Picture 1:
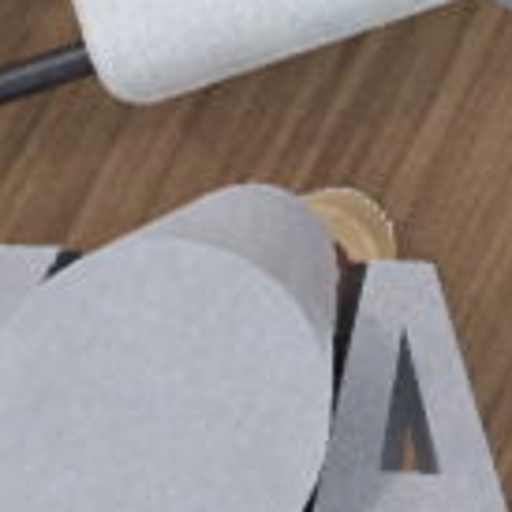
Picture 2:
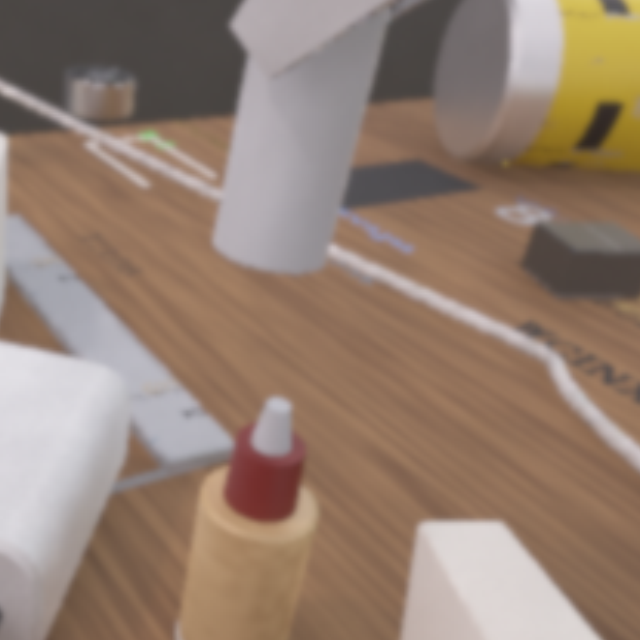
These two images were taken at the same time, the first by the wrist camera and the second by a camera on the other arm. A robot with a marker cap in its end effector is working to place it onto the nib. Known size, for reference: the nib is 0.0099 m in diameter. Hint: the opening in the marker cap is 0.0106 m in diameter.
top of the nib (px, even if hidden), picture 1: [285, 302]
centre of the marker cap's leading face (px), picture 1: [247, 273]
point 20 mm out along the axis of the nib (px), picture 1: [246, 344]
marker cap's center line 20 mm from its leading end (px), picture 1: [218, 319]
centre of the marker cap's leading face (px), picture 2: [268, 252]
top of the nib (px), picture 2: [278, 404]
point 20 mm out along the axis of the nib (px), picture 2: [309, 256]
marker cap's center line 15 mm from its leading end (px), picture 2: [297, 122]
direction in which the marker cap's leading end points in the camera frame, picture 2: [-0.13, 0.89, 0.43]
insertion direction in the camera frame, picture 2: [-0.07, 0.87, 0.50]
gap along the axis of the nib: 19.0 mm
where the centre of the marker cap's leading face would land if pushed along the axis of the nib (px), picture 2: [243, 391]
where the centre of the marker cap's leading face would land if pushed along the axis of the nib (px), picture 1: [284, 247]

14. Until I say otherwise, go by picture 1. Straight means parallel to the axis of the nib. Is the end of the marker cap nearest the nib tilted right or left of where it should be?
left

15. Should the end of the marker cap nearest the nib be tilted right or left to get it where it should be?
right

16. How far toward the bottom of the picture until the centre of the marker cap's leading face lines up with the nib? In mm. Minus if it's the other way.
+4.7

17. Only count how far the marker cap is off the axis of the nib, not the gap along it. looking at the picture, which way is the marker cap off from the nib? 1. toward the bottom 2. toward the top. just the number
2

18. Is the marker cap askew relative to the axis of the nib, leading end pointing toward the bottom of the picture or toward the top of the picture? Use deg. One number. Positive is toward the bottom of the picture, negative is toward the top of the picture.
0

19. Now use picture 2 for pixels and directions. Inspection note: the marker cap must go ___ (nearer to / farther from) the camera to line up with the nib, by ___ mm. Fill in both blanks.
Nearer to, 1.5 mm

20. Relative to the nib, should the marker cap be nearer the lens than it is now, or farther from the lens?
Nearer
